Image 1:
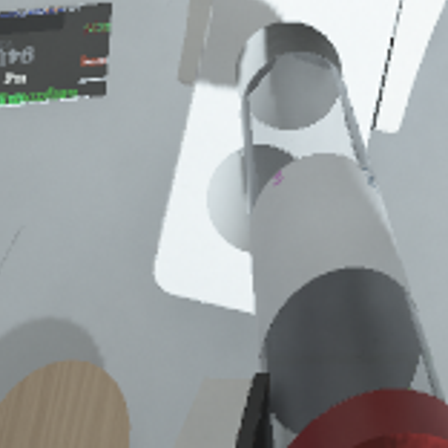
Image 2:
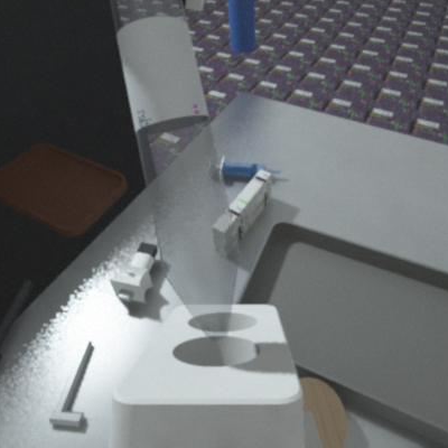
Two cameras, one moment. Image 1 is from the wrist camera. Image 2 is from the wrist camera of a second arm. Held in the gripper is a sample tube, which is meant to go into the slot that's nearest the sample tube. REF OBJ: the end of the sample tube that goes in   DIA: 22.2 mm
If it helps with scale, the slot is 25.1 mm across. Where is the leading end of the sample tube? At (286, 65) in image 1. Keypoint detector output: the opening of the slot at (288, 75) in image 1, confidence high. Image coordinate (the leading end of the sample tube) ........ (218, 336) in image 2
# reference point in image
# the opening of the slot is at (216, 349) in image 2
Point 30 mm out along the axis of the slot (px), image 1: (263, 149)
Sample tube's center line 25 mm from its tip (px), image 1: (297, 118)
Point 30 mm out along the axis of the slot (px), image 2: (218, 239)
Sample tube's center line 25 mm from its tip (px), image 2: (198, 245)
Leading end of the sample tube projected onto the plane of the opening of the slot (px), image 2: (217, 355)
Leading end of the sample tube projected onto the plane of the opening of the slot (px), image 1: (290, 56)
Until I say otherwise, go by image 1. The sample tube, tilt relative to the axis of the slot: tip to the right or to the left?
Left
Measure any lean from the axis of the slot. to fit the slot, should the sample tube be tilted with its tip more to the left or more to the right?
right
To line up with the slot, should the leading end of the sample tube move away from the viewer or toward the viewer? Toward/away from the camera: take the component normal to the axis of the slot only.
Away
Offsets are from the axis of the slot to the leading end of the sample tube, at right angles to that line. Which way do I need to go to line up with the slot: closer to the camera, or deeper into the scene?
Deeper into the scene.
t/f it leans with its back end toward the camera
true
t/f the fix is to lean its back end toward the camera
false
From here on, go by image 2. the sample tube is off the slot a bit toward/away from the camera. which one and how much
toward, 4 mm
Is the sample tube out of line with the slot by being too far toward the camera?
Yes
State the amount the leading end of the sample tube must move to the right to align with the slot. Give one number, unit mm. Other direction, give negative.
0
